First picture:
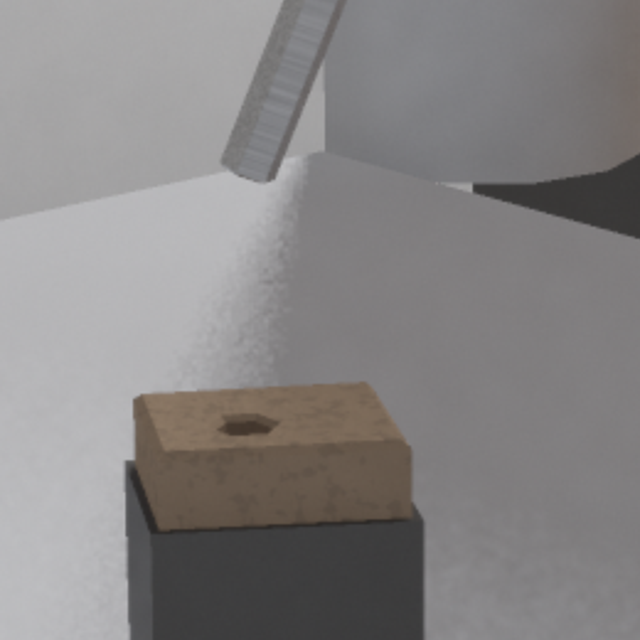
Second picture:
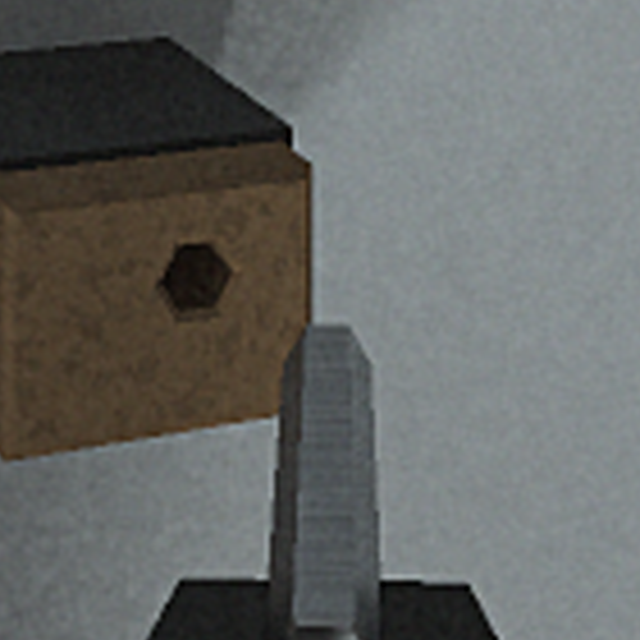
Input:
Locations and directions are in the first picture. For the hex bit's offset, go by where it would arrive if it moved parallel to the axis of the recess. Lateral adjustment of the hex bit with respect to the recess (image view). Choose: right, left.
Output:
Left
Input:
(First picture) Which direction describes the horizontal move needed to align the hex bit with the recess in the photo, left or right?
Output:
Left
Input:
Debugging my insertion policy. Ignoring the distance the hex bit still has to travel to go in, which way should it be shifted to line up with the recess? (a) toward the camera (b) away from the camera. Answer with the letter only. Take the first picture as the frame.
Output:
b
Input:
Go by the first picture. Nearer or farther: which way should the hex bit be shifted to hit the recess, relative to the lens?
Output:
Farther
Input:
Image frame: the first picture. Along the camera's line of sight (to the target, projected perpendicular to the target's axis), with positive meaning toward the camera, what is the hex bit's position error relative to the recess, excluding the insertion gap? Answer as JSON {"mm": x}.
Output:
{"mm": 4}
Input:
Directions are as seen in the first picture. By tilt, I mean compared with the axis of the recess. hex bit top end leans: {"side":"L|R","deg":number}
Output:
{"side":"R","deg":21.6}
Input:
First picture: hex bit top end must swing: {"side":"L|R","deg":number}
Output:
{"side":"L","deg":21.6}
